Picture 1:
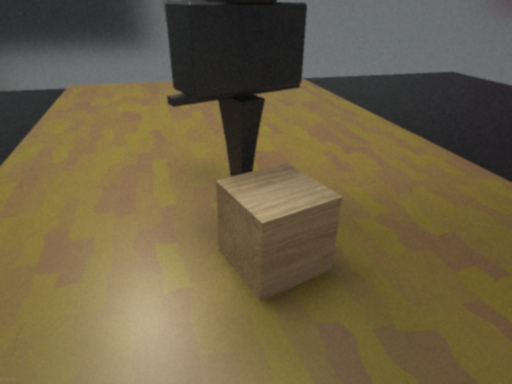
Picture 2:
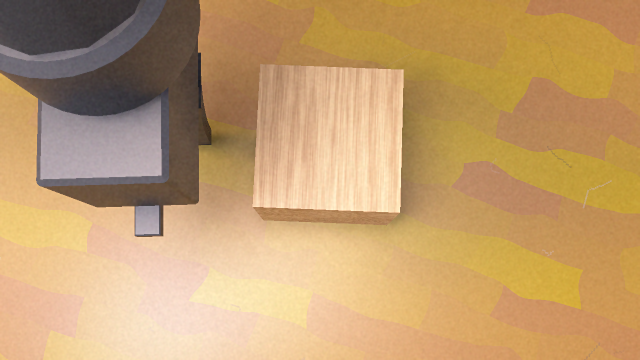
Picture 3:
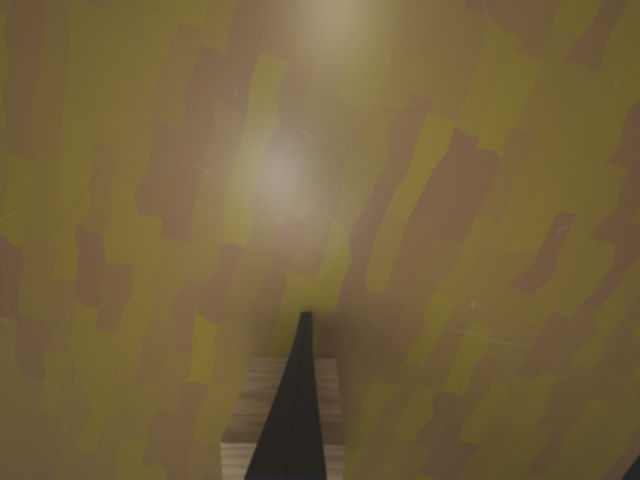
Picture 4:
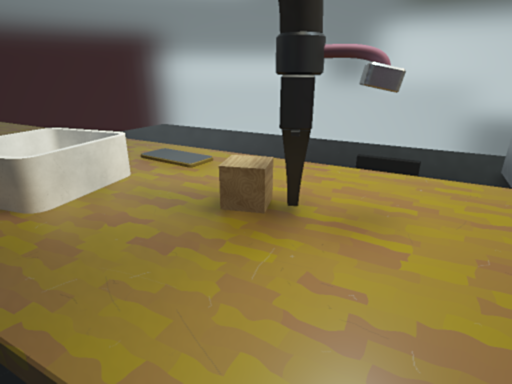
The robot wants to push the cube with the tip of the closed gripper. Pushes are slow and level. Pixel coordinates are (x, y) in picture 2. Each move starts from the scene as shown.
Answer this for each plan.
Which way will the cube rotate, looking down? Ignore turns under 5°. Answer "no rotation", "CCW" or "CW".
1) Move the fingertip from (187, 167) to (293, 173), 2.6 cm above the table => CCW
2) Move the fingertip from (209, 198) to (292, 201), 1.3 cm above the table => CCW
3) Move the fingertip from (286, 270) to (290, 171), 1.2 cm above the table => CW
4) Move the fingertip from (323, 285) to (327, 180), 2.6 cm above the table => no rotation
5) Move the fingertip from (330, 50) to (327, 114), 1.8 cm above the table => no rotation
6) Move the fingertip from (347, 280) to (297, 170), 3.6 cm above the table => CW
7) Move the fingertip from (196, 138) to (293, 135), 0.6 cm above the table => CW
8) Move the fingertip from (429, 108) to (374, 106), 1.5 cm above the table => CCW
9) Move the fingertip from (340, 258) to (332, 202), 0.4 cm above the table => no rotation
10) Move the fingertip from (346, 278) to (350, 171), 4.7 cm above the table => CCW
